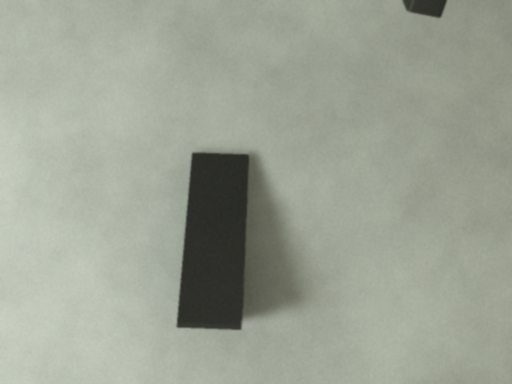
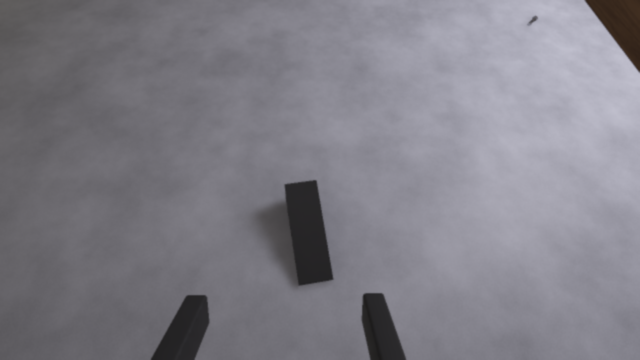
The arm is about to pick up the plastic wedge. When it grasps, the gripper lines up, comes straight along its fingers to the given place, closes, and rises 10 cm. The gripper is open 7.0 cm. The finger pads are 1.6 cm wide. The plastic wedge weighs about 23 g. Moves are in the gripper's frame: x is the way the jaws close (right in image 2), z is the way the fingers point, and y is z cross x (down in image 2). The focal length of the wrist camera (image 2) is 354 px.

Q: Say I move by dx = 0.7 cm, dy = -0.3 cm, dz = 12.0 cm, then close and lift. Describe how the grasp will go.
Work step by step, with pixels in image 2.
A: Open fingertips: (259, 209) and (348, 209)
Their height above the table: 1.3 cm
Way in: clear.
The fingers overlap it by 1.3 cm from their tips.
Width at the pads: 2.7 cm
Once gripped, the pads press on it about 10° from head-on.
Weight: about 23 g
Center of mass: (305, 221)
The pads can hold that.
Answer: It's held firmly, and lifts cleanly.

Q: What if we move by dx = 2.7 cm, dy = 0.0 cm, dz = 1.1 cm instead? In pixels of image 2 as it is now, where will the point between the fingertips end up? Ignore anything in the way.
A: (343, 294)

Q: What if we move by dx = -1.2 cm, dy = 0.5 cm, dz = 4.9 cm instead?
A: (271, 265)

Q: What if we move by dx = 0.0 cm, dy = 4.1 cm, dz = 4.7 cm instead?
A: (291, 318)

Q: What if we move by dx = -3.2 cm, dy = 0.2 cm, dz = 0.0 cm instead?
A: (215, 313)
